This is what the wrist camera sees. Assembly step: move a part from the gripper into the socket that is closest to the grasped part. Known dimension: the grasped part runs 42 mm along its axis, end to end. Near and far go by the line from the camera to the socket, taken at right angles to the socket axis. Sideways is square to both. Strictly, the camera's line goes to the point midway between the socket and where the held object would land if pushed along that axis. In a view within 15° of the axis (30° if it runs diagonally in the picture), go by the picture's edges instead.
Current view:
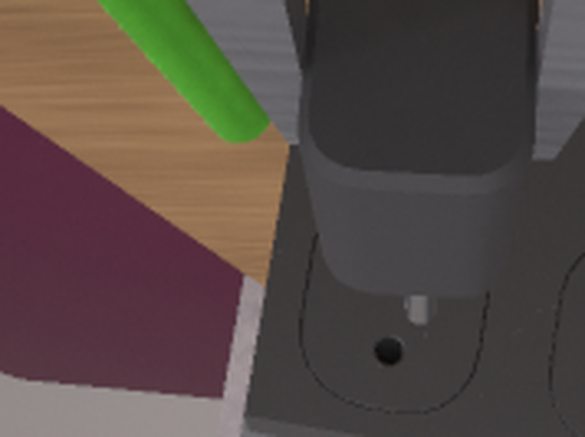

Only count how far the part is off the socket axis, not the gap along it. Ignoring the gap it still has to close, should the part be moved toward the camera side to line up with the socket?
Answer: No
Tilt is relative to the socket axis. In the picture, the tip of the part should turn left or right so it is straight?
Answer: left
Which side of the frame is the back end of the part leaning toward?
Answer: Left
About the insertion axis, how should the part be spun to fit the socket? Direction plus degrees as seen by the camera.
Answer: CW 5°
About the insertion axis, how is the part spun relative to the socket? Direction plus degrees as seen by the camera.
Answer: CCW 5°
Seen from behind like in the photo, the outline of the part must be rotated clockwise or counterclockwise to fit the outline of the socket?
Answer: clockwise
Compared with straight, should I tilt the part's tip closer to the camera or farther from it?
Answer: Farther from the camera.
